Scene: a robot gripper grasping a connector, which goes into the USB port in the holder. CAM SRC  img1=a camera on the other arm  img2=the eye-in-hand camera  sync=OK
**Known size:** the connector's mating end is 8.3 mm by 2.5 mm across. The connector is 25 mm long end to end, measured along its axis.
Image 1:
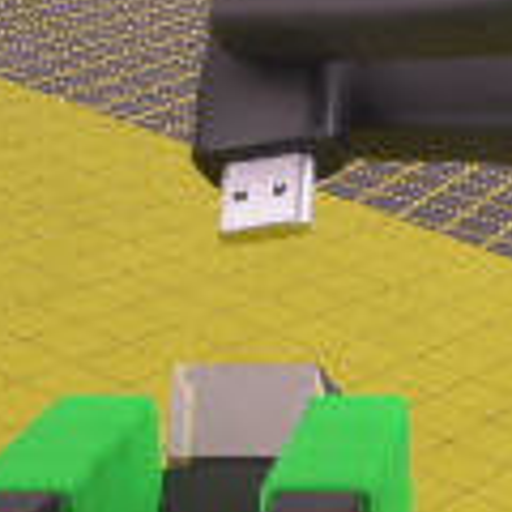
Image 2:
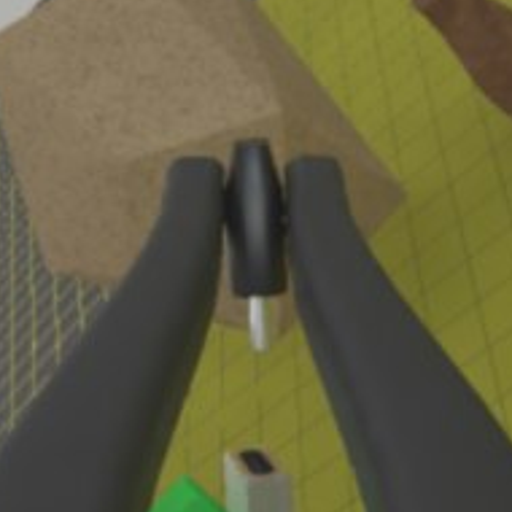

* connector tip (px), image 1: [263, 234]
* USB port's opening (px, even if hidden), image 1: [251, 378]
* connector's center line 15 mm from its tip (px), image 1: [275, 88]
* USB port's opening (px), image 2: [256, 462]
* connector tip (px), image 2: [263, 342]
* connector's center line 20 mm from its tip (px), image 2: [253, 179]
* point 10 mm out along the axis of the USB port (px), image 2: [251, 382]
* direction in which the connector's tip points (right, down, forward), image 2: [0.06, 0.99, 0.08]
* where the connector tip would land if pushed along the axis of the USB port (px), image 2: [270, 459]
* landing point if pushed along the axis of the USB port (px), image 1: [251, 389]
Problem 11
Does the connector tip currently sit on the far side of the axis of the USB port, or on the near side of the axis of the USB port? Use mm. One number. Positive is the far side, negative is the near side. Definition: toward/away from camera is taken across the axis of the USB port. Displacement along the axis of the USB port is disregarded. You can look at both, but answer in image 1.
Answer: 2
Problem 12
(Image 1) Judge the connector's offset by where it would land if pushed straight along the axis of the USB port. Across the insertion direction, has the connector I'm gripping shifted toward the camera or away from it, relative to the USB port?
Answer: It has shifted away from the camera.
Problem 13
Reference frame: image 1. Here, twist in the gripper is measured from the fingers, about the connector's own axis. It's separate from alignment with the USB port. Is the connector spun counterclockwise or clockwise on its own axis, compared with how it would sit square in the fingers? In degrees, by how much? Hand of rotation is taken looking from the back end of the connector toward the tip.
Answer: 0 degrees
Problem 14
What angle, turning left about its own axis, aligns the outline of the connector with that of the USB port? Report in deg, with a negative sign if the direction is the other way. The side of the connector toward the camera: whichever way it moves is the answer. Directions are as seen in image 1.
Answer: -15
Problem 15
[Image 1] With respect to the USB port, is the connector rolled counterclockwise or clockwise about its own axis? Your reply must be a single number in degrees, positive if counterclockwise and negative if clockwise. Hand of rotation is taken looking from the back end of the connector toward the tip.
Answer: -15
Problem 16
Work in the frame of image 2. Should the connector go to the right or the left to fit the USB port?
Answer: It should go to the left.
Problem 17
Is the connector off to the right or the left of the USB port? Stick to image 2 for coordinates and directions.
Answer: It's off to the right.
